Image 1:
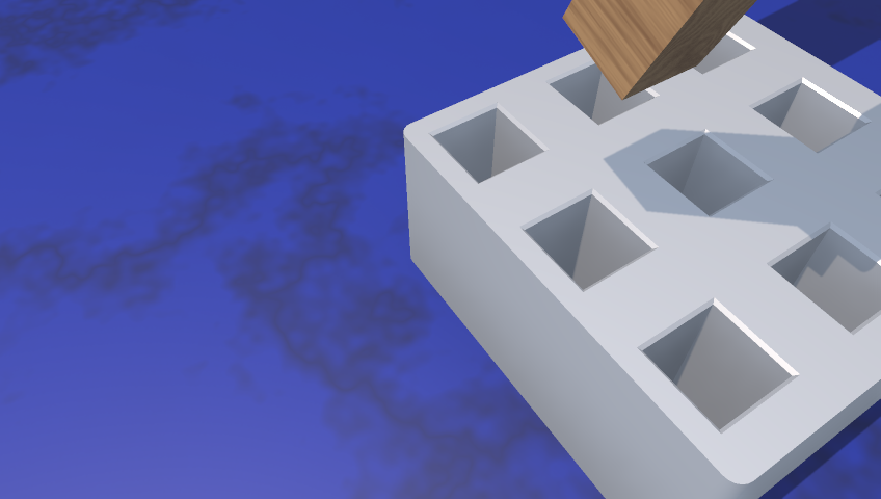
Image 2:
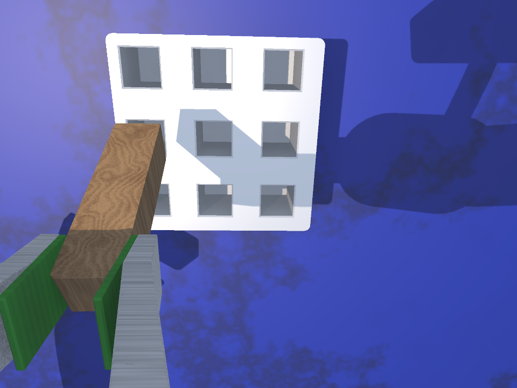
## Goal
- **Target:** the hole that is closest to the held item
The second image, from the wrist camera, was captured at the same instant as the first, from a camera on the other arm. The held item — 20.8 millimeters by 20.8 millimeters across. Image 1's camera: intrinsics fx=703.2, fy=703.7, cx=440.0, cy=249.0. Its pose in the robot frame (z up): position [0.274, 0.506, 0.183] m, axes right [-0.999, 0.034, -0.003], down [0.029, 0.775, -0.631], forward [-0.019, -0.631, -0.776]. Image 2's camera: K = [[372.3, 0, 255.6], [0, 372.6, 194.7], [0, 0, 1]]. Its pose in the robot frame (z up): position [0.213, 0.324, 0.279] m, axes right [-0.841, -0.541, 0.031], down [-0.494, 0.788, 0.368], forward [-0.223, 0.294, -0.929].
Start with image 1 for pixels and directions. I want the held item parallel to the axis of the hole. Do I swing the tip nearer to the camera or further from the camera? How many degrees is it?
Nearer, 13°

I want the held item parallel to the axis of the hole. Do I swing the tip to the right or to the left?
Right

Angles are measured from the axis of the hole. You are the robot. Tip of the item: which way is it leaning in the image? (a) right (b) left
b

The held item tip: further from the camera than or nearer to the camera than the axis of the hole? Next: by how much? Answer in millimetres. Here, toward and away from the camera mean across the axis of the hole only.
Further, 13 mm

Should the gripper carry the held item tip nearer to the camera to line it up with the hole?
Yes

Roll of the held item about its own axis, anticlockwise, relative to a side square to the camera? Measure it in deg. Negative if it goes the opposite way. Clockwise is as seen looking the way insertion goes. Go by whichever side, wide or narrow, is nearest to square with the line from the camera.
-24
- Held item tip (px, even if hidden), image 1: (628, 44)
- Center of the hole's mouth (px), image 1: (588, 236)
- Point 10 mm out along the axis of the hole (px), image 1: (595, 208)
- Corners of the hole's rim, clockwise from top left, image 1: (524, 227), (592, 191), (653, 246), (583, 287)
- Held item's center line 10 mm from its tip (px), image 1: (653, 11)
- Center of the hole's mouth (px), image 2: (146, 138)
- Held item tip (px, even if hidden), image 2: (142, 140)
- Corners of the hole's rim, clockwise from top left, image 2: (126, 120), (163, 120), (165, 155), (130, 155)
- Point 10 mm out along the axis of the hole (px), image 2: (142, 142)
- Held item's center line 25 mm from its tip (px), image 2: (131, 173)
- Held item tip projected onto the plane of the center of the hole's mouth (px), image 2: (161, 123)
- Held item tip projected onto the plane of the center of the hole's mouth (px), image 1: (592, 197)

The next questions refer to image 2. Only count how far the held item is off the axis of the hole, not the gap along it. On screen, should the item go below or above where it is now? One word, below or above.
below

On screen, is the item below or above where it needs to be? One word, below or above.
above
